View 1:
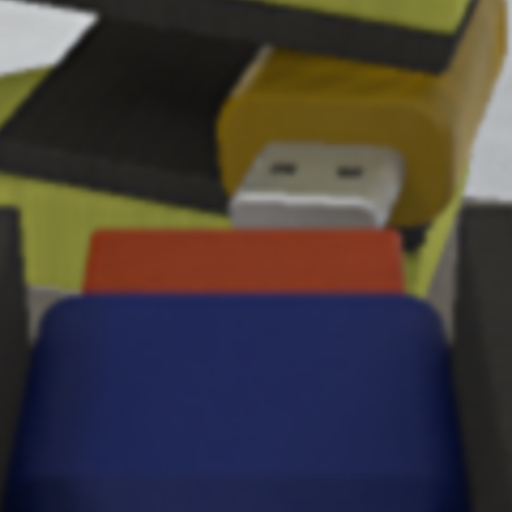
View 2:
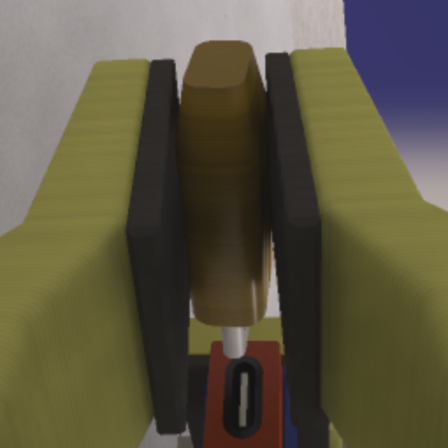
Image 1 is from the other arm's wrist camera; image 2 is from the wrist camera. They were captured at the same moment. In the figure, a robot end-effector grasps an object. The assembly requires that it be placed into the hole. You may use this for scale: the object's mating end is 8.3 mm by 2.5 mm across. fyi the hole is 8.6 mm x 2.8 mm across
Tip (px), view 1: [303, 219]
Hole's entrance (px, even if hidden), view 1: [245, 309]
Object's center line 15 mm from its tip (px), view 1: [362, 105]
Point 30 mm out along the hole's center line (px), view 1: [252, 70]
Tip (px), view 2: [237, 331]
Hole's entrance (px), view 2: [243, 395]
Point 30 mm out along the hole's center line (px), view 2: [220, 244]
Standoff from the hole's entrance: 9.6 mm
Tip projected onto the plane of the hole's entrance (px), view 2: [243, 373]
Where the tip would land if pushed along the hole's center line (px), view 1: [306, 309]
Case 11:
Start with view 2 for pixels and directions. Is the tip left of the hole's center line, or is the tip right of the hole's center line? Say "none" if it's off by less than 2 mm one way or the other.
none
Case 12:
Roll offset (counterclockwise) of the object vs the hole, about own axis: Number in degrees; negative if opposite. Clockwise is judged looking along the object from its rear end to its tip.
-4
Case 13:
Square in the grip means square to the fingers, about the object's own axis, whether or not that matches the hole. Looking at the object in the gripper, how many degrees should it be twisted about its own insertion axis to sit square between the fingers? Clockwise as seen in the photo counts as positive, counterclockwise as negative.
-9°
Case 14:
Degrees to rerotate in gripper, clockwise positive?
-9°
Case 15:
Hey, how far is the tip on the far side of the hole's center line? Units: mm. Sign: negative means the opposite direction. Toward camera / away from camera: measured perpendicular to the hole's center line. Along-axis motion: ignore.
+2.8
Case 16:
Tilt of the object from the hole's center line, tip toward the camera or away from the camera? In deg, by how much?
Toward, 14°
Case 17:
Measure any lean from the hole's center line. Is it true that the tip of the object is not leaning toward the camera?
No
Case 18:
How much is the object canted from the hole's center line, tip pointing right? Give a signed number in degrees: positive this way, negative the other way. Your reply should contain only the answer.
-3
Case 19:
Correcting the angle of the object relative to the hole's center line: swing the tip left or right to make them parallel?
Right
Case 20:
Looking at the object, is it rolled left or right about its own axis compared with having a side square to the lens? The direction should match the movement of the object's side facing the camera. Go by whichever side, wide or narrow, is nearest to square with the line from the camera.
Left
